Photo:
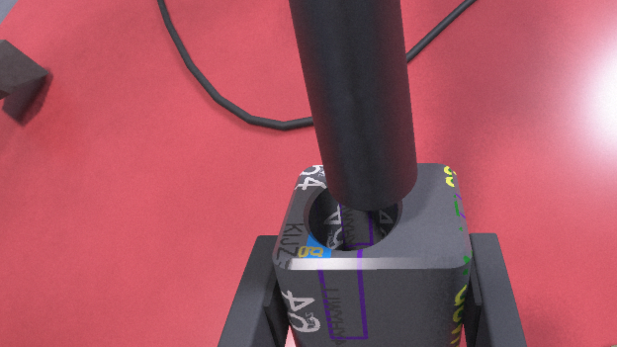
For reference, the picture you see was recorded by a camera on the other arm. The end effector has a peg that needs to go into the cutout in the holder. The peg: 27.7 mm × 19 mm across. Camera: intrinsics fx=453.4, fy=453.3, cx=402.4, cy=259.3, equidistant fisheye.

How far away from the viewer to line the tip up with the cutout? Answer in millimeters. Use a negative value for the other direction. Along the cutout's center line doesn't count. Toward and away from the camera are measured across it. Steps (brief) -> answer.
Tip at [372, 175], cutout at [353, 206]
Gap along the axis ≈ 8.2 mm
Pushed straight in, it lands at [373, 207]
Its miss has a component of 2.6 px toward the viewer
Scale that way ≈ 2.54 px/mm
Offset = 2.6 / 2.54 = 1.0 mm
=> 1.0
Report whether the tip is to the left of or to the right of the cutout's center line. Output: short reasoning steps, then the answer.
Tip at [372, 175], cutout at [353, 206]
Gap along the axis ≈ 8.2 mm
Pushed straight in, it lands at [373, 207]
Its miss has a component of 20.8 px to the right
Scale that way ≈ 4.56 px/mm
Offset = 20.8 / 4.56 = 4.6 mm
=> Right
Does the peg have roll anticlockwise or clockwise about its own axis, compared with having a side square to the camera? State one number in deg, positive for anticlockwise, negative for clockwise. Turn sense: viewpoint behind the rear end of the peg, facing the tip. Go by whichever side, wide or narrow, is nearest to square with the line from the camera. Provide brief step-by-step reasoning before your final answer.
Across its tip, its midline runs from [331, 181] to [413, 169]
Square to the camera, that would run from [331, 182] to [413, 169]
So it's rolled about 2° clockwise
=> -2
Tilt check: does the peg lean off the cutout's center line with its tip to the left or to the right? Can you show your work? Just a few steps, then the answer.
Tip at [372, 175]
30 mm back along its center line: [350, 34]
If it were straight, that would be at [366, 33]
The difference has a component of 16.4 px to the left
At about 5.62 px/mm, that's 16.4 / 5.62 = 2.9 mm
Its rear end leans asin(2.9 / 30) = 6° that way, so its tip points to the right
=> Right
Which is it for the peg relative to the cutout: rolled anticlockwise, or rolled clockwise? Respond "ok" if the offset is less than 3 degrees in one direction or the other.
Anticlockwise
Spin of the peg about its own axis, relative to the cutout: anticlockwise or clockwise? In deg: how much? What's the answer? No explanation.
5 degrees anticlockwise
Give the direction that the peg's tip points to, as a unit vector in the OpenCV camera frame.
[0.10, 0.75, 0.65]
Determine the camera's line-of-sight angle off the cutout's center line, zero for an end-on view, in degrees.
56
